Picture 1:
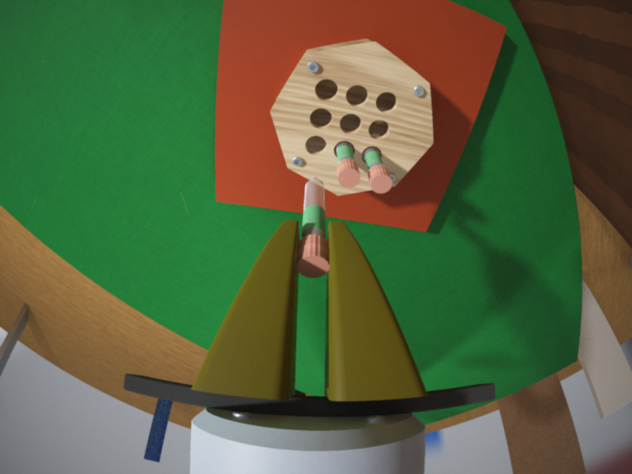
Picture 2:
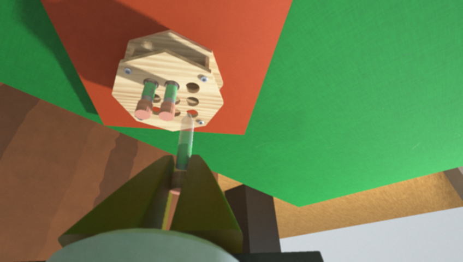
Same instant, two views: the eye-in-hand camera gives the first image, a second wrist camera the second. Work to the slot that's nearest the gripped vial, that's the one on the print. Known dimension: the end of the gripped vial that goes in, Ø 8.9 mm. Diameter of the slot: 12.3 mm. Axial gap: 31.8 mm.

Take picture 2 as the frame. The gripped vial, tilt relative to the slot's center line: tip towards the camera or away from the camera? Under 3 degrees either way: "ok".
ok
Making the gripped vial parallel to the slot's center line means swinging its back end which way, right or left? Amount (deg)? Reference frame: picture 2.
0 degrees
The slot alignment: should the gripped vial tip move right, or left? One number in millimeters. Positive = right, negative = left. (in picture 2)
+0.8
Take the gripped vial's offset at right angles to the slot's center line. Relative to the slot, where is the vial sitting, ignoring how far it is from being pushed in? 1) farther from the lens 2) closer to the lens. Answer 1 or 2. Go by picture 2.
2
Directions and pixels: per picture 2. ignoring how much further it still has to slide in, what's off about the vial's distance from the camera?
it's too close
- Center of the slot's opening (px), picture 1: [315, 145]
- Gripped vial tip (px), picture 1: [315, 178]
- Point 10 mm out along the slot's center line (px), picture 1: [315, 152]
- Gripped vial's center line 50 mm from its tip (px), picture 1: [313, 248]
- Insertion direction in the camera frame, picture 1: [0.02, -0.65, 0.76]
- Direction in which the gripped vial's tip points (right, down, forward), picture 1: [0.02, -0.65, 0.76]
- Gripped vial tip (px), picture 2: [188, 113]
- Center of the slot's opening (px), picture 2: [192, 87]
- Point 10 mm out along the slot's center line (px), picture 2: [191, 96]
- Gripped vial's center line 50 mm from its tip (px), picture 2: [181, 176]
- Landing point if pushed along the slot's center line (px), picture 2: [191, 84]
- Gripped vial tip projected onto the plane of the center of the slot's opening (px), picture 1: [315, 151]
